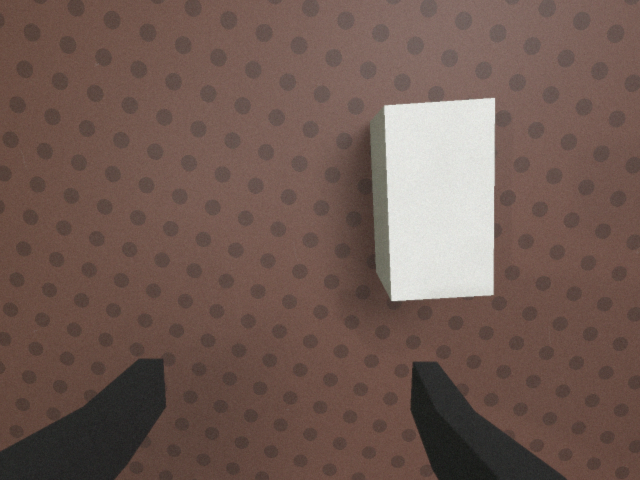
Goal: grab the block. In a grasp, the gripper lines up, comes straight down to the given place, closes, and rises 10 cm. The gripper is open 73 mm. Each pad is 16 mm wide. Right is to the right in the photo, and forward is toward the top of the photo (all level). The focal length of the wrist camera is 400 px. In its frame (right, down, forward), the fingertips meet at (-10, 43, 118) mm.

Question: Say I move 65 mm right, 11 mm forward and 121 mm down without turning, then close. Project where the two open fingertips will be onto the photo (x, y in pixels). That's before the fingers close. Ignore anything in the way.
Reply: (353, 259) and (478, 260)

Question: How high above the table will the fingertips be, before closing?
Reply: 27 mm

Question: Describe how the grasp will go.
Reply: It's held firmly, and lifts cleanly.

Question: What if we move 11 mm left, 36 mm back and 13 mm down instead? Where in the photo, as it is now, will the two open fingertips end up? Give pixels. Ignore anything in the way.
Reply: (155, 460) and (367, 463)

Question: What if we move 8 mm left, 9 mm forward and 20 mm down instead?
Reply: (162, 329) and (376, 331)

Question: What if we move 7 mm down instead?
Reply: (173, 371) and (406, 374)

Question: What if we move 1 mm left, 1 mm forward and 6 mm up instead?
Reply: (151, 392) and (412, 395)

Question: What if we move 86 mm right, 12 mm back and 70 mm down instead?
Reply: (406, 330) and (561, 332)

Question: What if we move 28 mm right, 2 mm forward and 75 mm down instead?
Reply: (283, 298) and (435, 300)

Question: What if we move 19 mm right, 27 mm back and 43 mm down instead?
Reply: (256, 390) and (433, 392)
